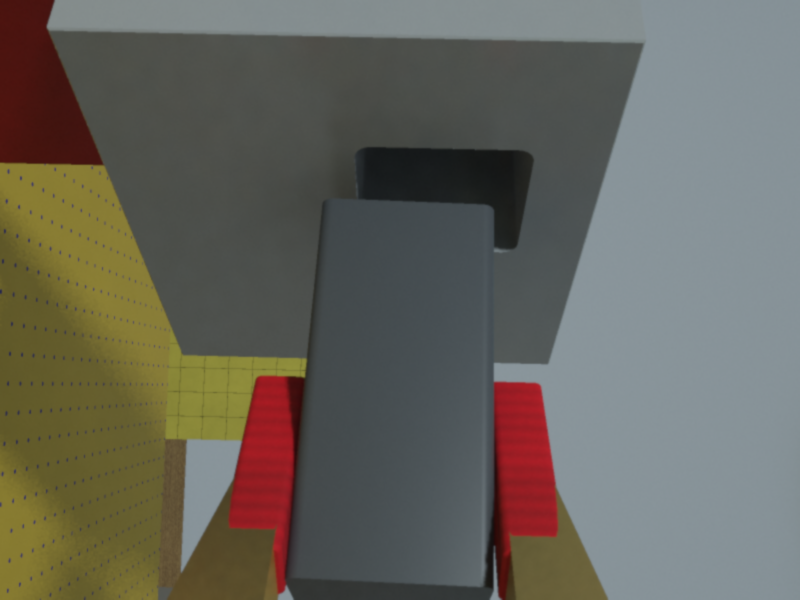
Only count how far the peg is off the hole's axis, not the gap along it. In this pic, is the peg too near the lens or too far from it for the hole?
Too far
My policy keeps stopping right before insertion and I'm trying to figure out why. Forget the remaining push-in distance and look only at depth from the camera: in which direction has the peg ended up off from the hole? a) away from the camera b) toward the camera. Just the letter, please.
a
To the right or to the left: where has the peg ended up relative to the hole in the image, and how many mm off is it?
To the left, 6 mm
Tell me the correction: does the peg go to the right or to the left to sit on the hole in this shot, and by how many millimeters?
To the right, 6 millimeters
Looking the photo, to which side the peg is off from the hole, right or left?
Left
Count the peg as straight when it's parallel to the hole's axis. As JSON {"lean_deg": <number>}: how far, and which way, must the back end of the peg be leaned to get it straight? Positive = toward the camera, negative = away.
{"lean_deg": 3}
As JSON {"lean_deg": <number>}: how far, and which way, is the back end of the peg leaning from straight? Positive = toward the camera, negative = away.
{"lean_deg": -3}
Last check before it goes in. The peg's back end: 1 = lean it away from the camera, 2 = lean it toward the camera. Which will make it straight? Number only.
2
